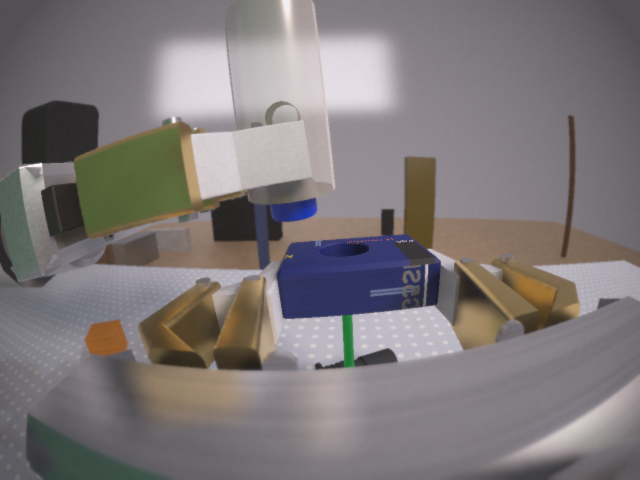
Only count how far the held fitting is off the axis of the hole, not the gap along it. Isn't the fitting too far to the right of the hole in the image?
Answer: No
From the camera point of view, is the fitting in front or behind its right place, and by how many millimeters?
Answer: Behind, 4.0 mm
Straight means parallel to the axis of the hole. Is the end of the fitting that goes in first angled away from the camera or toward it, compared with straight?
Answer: away
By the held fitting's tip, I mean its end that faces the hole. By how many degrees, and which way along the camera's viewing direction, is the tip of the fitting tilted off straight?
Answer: 9.4° away from the camera
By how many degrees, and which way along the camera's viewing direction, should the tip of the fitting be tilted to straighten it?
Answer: 9.4° toward the camera
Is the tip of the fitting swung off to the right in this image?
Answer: Yes.
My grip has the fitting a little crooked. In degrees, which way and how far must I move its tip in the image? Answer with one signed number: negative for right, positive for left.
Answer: 2.2°
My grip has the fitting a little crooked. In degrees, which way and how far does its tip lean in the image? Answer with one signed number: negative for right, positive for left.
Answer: -2.2°
